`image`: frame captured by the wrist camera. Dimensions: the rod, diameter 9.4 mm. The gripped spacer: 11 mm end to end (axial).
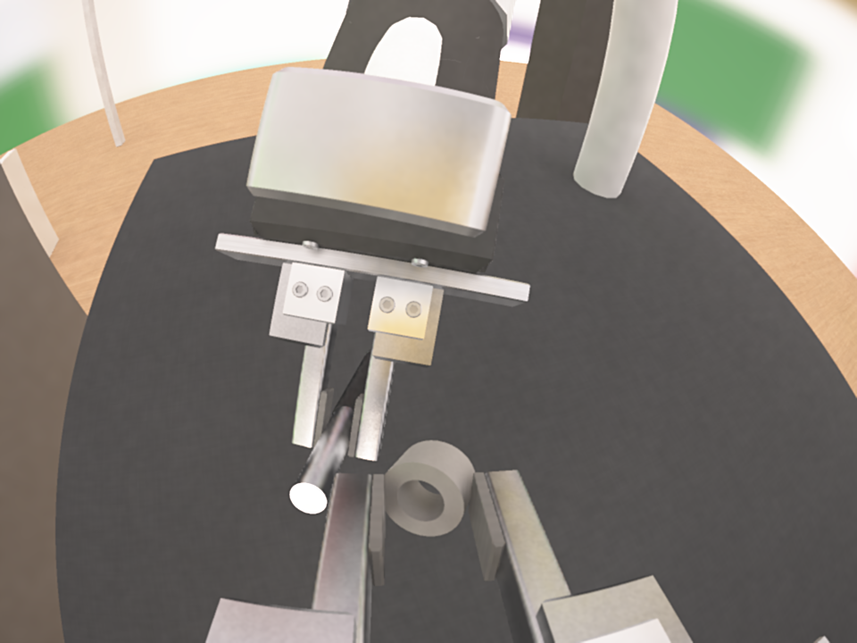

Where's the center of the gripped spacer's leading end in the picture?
(437, 475)

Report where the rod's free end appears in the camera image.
(308, 498)

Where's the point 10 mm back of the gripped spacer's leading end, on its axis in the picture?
(422, 498)

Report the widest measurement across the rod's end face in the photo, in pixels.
38

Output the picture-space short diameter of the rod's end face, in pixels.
27

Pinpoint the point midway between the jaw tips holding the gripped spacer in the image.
(427, 493)

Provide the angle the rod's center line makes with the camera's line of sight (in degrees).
41.4

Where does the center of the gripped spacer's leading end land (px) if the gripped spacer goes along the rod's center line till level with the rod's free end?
(437, 467)

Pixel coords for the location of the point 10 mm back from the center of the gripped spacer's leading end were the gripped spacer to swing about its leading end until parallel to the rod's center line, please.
(438, 503)

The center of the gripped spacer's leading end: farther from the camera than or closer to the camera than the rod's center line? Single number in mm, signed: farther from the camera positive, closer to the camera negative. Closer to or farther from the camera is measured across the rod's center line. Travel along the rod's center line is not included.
-18.6

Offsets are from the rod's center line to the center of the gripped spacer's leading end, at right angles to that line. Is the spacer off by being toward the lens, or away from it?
Toward the lens, 18.6 mm.

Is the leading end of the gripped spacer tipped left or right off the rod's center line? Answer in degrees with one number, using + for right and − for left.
+18.9

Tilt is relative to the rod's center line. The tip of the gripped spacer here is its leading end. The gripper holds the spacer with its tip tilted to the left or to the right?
The tip is tilted to the right.
